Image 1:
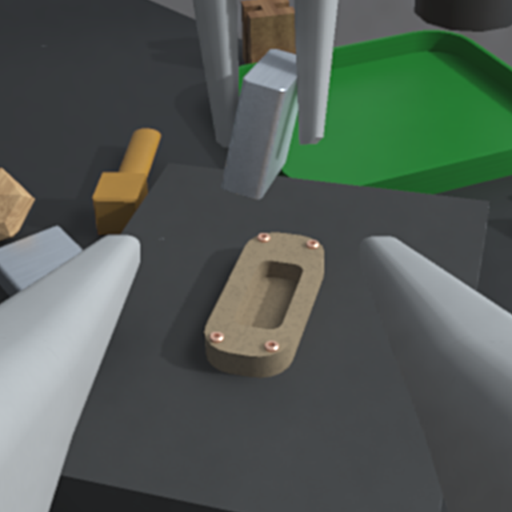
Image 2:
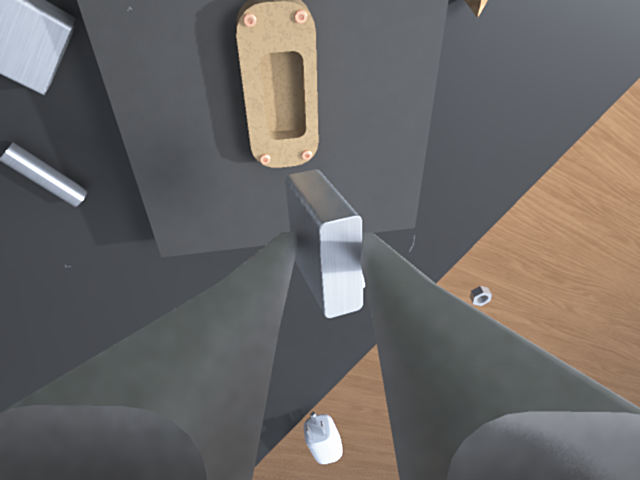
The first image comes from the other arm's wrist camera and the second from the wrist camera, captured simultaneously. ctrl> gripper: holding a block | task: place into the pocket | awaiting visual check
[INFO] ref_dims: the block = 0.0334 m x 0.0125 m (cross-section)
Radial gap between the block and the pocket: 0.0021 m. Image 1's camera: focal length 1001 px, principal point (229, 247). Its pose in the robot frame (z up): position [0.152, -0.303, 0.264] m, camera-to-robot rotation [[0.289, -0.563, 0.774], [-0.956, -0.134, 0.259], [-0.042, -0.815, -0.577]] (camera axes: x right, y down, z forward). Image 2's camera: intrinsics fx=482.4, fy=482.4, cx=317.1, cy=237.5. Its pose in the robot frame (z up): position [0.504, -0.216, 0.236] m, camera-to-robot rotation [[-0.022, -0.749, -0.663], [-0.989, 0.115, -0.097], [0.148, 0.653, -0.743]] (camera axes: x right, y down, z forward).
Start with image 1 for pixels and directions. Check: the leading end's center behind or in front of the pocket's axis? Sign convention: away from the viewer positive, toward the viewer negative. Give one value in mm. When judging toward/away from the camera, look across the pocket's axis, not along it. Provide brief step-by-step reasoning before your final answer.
Image 1: leading end at (254, 174), pocket at (269, 293)
Image 2: leading end at (306, 216), pocket at (284, 98)
Let g be the gap along the axis, d the offset away from image 1's camera, and s the offset to the right in image 1
s ≈ -3.9 mm
In image 1 it looks 36.1 mm out along the axis: 0.79 g + 0.62 d = 36.1
In image 2 it looks 39.4 mm out along the axis: 0.43 g - 0.89 d - 0.13 s = 39.4
Solving: g = 58.0 mm, d = -15.7 mm
Answer: -15.7

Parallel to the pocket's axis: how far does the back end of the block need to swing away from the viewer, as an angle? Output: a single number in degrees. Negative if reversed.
-6

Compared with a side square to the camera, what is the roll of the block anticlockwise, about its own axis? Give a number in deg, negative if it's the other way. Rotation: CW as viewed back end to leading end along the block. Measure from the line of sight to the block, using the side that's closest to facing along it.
-10

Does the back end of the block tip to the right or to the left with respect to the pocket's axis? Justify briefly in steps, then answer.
Leading end at (254, 174)
30 mm back along its center line: (275, 80)
If it were straight, that would be at (251, 83)
The difference has a component of 23.8 px to the right
At about 3.5 px/mm, that's 23.8 / 3.5 = 6.8 mm
Its back end leans asin(6.8 / 30) = 13° that way, so its leading end points to the left
Answer: Right
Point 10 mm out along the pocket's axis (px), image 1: (269, 270)
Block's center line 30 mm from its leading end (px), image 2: (337, 263)
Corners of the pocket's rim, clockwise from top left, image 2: (259, 53), (303, 50), (306, 137), (268, 140)
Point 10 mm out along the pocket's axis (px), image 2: (287, 109)
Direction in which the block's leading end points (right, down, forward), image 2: [-0.33, -0.49, 0.81]
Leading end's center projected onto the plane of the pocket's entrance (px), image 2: (288, 133)
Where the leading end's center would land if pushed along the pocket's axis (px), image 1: (259, 322)
